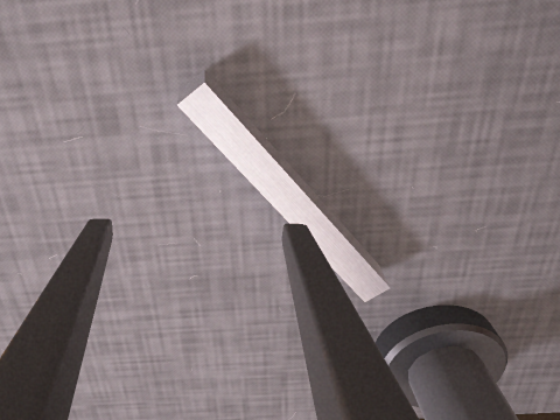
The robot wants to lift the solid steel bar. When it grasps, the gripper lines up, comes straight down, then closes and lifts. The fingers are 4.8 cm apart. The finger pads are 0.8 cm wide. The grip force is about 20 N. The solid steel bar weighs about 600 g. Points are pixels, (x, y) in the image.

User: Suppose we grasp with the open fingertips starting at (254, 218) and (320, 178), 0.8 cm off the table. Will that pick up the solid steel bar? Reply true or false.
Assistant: true
